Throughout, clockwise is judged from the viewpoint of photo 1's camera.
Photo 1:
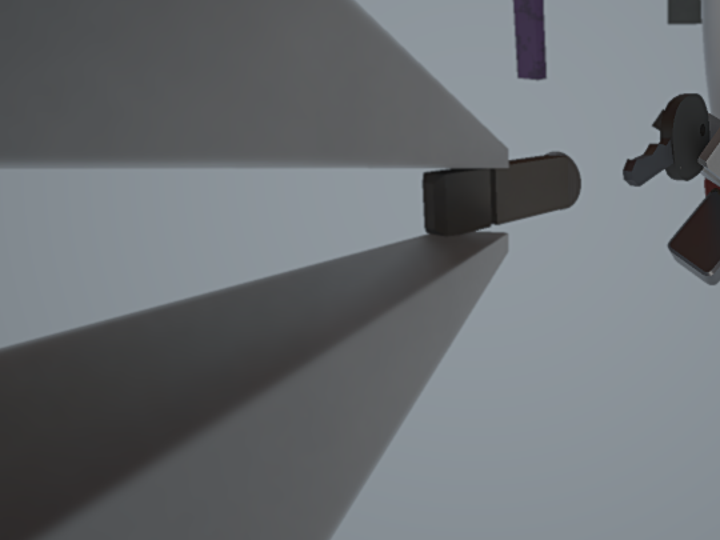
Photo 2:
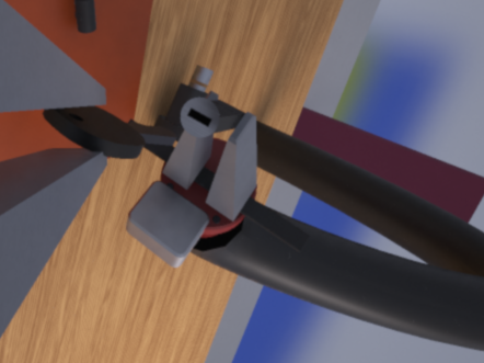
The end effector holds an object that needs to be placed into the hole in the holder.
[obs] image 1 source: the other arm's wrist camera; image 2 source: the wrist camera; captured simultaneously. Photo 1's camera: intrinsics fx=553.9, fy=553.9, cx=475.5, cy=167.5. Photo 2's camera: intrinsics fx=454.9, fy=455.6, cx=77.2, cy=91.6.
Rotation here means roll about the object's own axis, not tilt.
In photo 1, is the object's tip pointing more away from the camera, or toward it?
toward
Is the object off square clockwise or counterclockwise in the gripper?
counterclockwise
